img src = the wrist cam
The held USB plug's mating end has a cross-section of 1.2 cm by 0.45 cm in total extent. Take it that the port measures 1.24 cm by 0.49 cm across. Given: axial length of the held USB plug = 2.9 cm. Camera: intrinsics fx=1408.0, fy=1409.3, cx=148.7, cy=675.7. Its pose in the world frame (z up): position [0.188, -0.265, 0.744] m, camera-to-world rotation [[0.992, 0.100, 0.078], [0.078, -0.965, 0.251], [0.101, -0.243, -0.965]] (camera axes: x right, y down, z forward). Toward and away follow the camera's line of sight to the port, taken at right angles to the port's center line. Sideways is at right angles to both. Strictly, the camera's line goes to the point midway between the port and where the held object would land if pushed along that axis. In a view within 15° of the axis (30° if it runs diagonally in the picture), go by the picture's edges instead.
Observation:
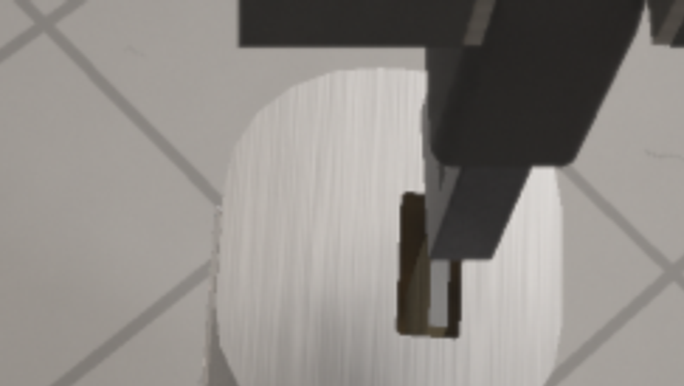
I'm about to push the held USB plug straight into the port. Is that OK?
No. Twist the held USB plug 4° clockwise, as seen from its rear end. Then guide it straight in.
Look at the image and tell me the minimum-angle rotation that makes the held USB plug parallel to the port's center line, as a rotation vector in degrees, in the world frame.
[0, 0, 0]
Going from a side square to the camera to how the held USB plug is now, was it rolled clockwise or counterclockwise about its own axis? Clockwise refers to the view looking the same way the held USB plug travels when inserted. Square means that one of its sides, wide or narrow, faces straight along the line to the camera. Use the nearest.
Counterclockwise
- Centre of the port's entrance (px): [430, 264]
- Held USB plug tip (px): [455, 185]
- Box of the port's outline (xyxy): [395, 191, 464, 339]
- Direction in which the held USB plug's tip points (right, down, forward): [0.00, 0.25, 0.97]
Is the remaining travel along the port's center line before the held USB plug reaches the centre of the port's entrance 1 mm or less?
No
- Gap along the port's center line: 10 mm
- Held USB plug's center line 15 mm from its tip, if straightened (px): [508, 38]
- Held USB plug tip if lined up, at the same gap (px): [458, 185]
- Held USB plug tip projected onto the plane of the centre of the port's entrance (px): [427, 264]
